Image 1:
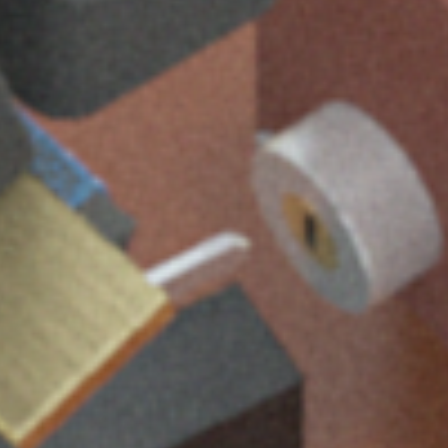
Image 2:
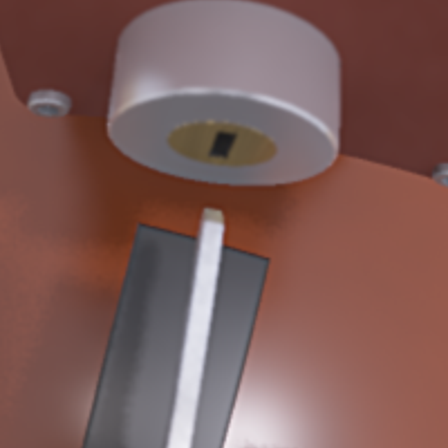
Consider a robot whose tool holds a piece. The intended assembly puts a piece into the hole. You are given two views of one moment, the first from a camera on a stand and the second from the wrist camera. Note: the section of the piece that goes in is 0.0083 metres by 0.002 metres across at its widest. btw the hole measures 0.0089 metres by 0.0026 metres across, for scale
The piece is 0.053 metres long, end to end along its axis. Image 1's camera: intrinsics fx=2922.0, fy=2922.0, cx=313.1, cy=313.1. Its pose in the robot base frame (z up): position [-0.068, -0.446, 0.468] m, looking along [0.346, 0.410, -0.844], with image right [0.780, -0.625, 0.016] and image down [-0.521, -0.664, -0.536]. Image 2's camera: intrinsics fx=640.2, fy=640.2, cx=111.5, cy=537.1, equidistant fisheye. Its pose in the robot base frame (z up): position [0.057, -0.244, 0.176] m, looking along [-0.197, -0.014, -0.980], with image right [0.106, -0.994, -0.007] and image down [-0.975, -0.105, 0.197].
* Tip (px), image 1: [244, 246]
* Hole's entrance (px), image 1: [310, 231]
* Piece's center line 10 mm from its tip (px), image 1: [189, 274]
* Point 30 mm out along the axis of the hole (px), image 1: [154, 333]
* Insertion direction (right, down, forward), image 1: [0.78, -0.52, 0.35]
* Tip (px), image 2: [211, 213]
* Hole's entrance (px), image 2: [222, 145]
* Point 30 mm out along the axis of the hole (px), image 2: [201, 365]
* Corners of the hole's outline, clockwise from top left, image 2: [217, 130], [238, 133], [226, 159], [207, 156]
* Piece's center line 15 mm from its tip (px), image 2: [193, 331]
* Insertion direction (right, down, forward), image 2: [0.11, -0.97, -0.20]
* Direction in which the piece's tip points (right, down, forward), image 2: [0.16, -0.98, -0.10]
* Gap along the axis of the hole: 0.0118 m
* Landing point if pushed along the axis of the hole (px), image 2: [219, 127]
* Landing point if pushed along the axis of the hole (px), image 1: [305, 207]
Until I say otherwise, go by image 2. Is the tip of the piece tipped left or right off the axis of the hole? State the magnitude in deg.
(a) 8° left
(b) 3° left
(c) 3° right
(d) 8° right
c
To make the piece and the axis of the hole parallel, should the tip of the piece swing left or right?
Left
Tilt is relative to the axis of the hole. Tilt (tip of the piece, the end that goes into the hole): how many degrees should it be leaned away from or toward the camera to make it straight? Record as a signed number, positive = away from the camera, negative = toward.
-6°
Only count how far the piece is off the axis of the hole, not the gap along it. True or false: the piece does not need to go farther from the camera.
False
